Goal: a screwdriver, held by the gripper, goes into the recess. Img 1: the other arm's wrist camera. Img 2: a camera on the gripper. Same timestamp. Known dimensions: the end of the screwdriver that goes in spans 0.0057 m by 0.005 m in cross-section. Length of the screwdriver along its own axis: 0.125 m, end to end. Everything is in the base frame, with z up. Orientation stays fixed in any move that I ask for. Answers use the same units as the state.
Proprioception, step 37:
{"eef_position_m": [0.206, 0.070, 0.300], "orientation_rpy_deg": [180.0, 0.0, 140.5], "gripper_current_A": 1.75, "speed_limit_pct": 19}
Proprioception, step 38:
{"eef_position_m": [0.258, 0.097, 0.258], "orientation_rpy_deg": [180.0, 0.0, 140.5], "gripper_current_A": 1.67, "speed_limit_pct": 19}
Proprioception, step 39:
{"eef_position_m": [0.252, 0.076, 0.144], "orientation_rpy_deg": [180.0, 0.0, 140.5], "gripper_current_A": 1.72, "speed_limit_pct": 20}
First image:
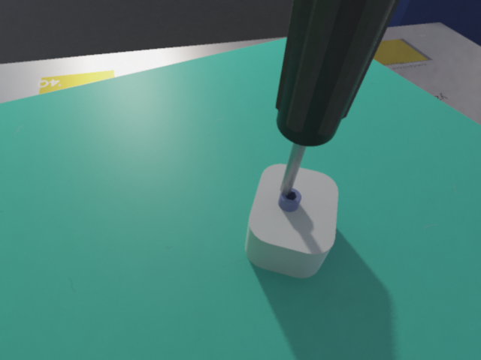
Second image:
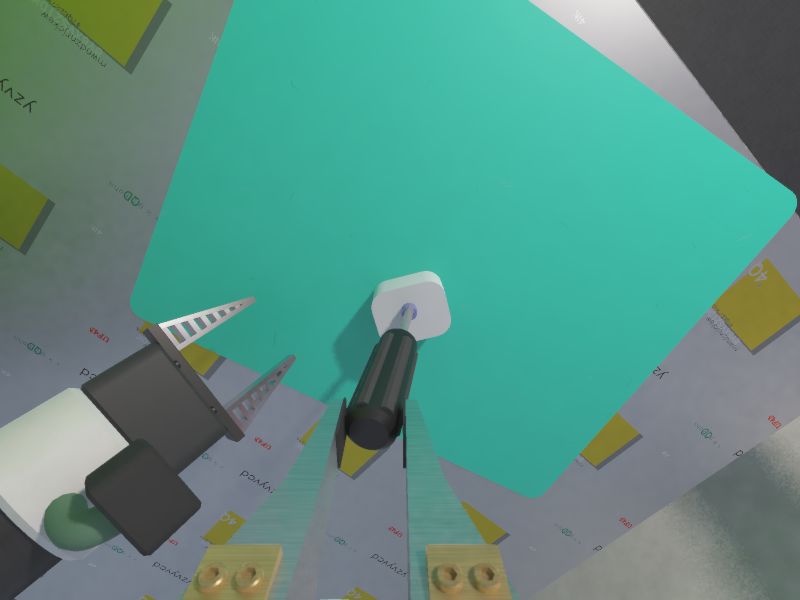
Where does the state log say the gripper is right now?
[0.252, 0.076, 0.144]

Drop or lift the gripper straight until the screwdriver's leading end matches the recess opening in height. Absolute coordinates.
[0.252, 0.076, 0.143]

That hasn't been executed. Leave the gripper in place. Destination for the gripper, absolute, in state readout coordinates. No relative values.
[0.252, 0.076, 0.144]

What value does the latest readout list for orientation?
[180.0, 0.0, 140.5]
